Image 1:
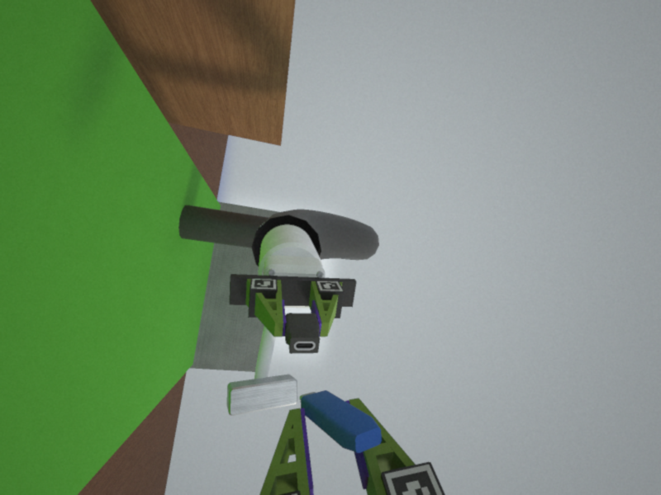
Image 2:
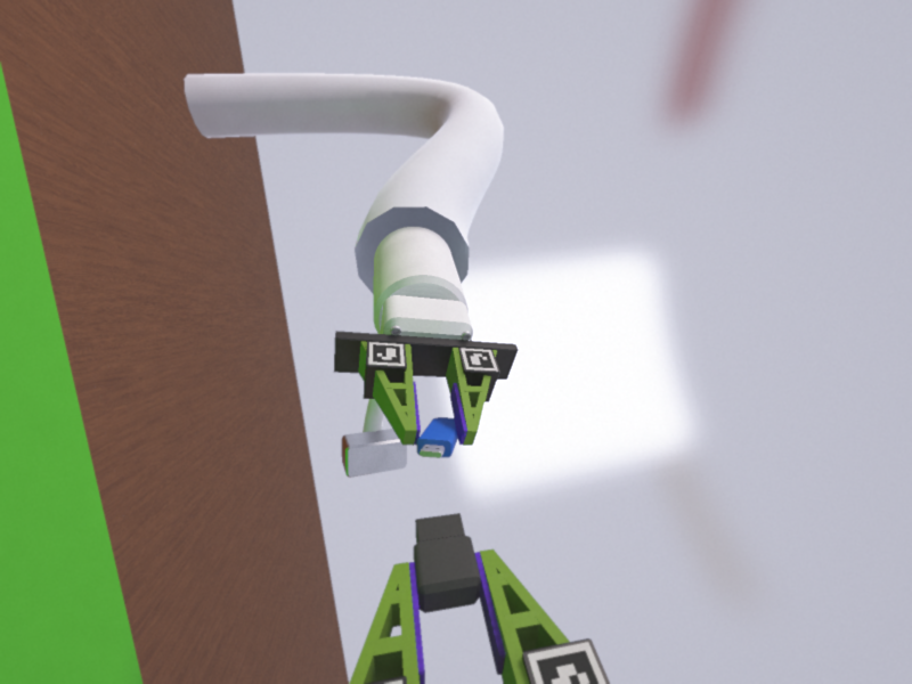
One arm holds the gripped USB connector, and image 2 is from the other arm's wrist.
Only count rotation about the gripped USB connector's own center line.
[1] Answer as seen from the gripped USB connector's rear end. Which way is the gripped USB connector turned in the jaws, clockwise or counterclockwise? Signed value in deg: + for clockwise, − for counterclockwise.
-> +3
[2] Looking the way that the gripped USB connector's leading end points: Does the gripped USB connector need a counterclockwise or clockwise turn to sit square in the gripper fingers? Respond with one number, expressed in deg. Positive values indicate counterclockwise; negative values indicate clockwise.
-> +3
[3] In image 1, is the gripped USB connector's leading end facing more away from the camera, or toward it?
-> away
